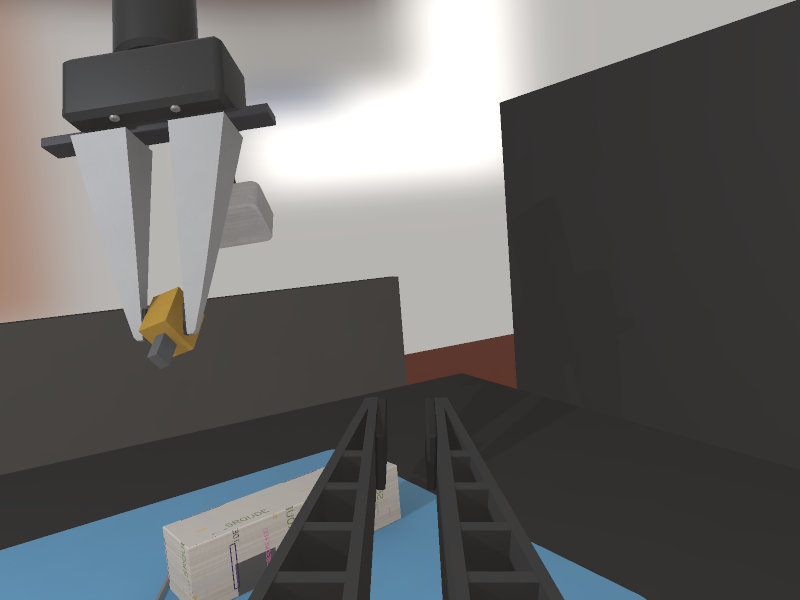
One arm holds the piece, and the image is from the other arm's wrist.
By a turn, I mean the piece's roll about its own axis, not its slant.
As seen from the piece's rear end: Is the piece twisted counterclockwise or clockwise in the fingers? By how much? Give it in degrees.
clockwise, 17°

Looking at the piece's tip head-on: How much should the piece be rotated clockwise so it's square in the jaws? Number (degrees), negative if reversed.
17
